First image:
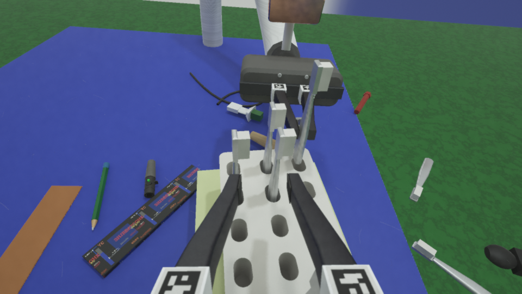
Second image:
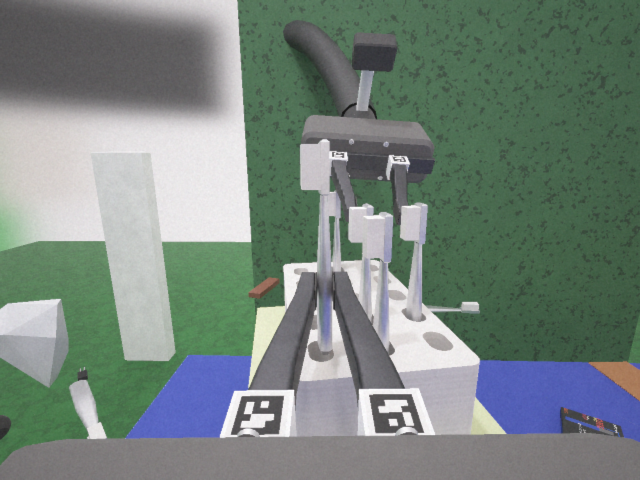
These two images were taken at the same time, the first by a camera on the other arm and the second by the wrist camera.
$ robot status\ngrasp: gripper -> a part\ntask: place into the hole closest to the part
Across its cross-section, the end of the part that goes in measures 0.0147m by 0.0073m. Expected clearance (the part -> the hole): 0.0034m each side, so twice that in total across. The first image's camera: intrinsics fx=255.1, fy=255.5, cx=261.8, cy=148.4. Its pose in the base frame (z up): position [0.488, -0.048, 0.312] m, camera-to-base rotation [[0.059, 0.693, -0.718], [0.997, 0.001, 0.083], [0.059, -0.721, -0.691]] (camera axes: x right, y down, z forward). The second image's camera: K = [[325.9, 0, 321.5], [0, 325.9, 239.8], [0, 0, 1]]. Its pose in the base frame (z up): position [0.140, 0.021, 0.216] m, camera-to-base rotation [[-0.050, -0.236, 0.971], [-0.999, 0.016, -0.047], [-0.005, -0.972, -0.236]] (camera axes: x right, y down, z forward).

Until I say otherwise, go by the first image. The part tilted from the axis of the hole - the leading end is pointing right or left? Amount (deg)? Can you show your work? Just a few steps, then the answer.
Leading end at (296, 161)
50 mm back along its center line: (304, 125)
If it were straight, that would be at (304, 125)
The difference has a component of 0.2 px right
At about 1.07 px/mm, that's 0.2 / 1.07 = 0.2 mm
Its top leans asin(0.2 / 50) = 0° that way
Answer: 0°
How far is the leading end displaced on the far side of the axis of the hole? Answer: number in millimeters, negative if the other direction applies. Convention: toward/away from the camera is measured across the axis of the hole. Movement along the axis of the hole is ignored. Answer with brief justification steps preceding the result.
The first image: leading end at (296, 161), hole at (298, 164)
The second image: leading end at (324, 350), hole at (320, 350)
Let g be the gap along the axis, d the offset away from the first image's camera, and s the offset to the right in the first image
s ≈ -2.9 mm
In the first image it looks 1.9 mm out along the axis: 0.7 g + 0.72 d + 0.01 s = 1.9
In the second image it looks -0.1 mm out along the axis: 0.84 g - 0.51 d + 0.15 s = -0.1
Solving: g = 1.3 mm, d = 1.4 mm
Answer: 1.4
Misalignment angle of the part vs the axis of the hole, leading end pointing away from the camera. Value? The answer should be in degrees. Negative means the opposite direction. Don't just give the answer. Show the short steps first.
Leading end at (296, 161)
50 mm back along its center line: (304, 125)
If it were straight, that would be at (304, 125)
The difference has a component of 0.0 px toward the camera
At about 0.65 px/mm, that's 0.0 / 0.65 = 0.0 mm
Its top leans asin(0.0 / 50) = 0° that way
Answer: 0
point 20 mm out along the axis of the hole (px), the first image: (301, 150)
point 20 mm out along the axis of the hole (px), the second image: (320, 318)
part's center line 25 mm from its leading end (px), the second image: (324, 309)
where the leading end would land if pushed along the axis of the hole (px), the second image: (324, 352)
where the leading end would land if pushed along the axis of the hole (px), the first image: (296, 162)
